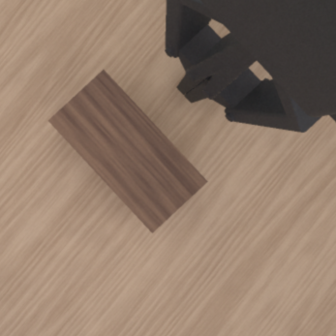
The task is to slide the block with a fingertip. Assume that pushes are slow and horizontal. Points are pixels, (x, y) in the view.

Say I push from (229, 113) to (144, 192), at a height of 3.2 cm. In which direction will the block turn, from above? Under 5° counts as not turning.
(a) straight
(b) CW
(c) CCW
b
